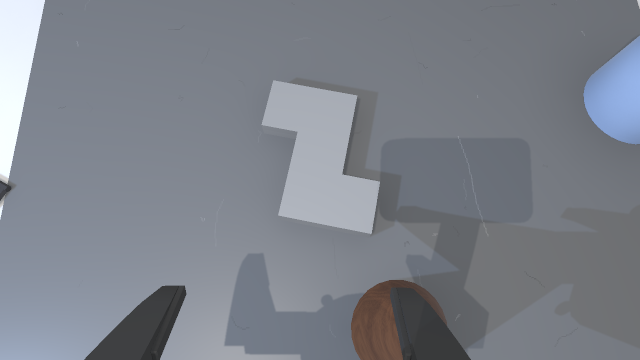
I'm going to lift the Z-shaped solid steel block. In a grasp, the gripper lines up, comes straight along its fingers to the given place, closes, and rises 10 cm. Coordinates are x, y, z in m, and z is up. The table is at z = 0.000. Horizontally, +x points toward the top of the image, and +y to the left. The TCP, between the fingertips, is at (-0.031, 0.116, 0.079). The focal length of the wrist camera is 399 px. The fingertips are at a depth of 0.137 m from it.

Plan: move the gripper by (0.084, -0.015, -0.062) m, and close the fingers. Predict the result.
The fingers miss it, and close on air.

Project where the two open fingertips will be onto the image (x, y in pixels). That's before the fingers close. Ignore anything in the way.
(263, 134) and (390, 135)
